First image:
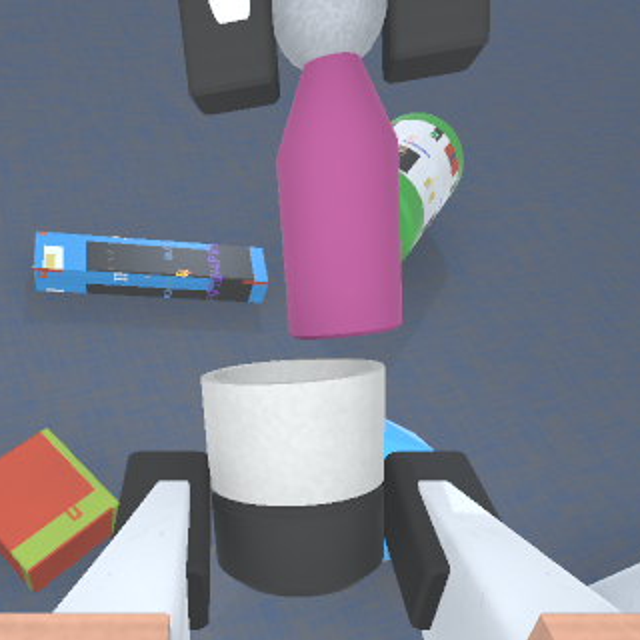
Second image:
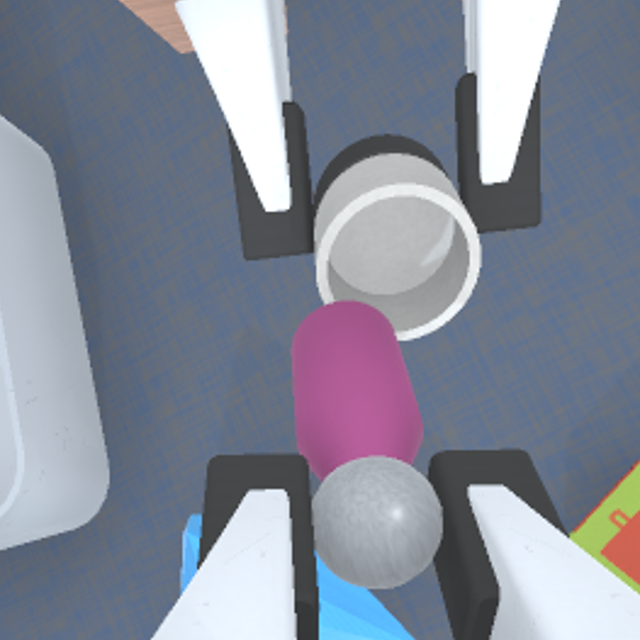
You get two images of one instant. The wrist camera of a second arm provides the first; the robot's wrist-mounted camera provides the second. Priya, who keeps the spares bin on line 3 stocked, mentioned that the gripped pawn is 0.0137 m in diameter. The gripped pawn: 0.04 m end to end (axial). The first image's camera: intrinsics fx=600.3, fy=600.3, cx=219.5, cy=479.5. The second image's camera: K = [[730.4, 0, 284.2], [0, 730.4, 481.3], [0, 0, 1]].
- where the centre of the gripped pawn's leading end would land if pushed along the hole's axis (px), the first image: (345, 356)
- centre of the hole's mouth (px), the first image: (291, 369)
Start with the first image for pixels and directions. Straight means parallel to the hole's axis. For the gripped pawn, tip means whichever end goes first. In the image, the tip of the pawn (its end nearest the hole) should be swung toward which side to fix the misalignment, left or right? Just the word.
left
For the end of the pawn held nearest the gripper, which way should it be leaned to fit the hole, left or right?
right
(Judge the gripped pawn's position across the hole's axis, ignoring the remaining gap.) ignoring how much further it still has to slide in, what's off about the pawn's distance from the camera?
it's too far
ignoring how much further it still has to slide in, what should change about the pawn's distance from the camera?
make it closer
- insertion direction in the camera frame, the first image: [0.08, 0.95, 0.30]
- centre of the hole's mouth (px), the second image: (397, 268)
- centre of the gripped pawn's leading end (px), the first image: (345, 332)
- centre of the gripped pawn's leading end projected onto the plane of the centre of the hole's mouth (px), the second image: (342, 337)
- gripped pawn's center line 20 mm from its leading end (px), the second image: (359, 435)
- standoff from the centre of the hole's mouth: 3.0 mm
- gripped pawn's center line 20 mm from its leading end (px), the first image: (335, 153)
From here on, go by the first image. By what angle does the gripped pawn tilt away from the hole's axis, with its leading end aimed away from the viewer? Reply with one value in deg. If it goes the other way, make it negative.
1
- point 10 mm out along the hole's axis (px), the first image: (286, 276)
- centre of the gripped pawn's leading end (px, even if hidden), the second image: (343, 348)
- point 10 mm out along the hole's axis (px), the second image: (407, 303)
